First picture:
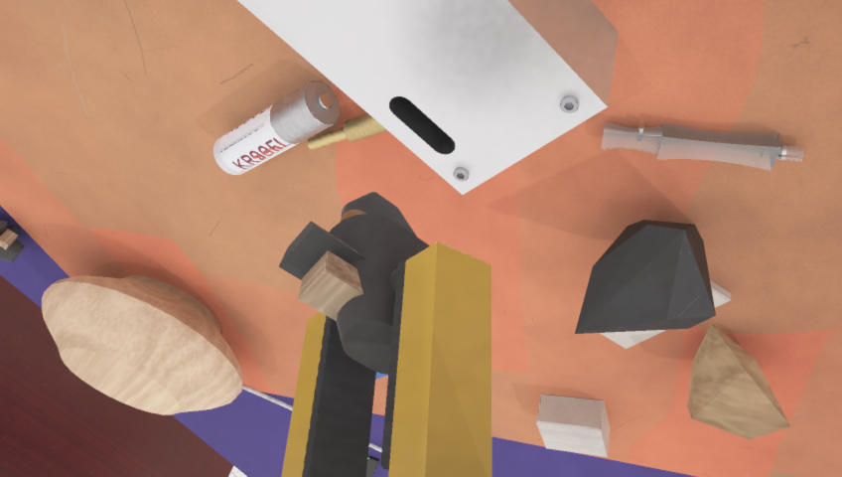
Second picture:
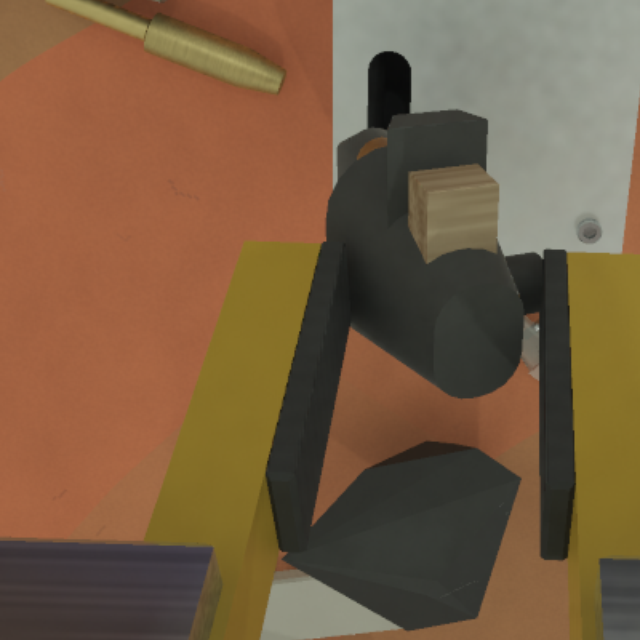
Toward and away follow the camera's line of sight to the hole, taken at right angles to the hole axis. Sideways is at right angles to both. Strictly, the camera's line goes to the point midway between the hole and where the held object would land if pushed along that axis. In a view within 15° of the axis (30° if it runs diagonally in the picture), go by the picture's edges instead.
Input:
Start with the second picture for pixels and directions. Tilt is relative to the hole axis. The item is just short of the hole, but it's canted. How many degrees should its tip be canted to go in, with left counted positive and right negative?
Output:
-24°
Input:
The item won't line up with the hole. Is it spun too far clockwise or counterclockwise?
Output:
It's spun 2° too far counterclockwise.
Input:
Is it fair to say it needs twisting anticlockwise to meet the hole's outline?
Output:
No
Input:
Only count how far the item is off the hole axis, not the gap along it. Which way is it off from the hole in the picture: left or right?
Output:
Left
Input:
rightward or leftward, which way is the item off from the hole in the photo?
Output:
leftward
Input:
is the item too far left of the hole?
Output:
yes
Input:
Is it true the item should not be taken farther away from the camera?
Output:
Yes
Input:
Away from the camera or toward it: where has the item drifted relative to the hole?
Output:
Away from it
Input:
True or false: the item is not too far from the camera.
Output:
False
